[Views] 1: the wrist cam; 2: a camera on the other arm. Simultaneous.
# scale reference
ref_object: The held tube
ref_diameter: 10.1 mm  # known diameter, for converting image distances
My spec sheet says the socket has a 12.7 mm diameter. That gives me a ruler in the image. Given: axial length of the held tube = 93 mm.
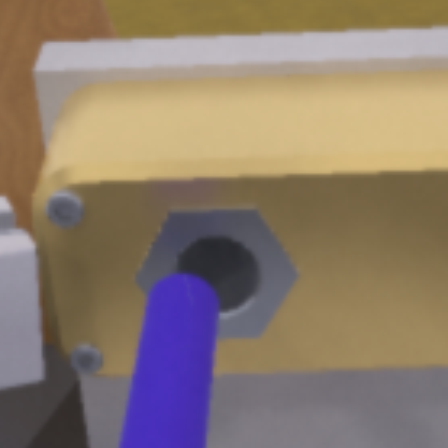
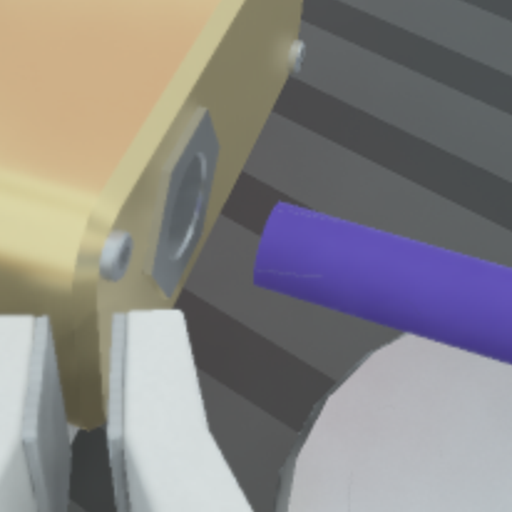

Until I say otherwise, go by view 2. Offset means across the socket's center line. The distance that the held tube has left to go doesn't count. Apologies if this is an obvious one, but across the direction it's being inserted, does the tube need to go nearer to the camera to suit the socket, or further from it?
further
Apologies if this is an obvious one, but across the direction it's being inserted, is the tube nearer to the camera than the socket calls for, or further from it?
nearer
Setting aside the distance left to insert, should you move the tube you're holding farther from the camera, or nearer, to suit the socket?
Farther
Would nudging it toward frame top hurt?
No
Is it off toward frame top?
No
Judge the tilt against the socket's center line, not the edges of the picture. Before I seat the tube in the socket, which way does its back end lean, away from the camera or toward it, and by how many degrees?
Toward the camera, by 2 degrees.
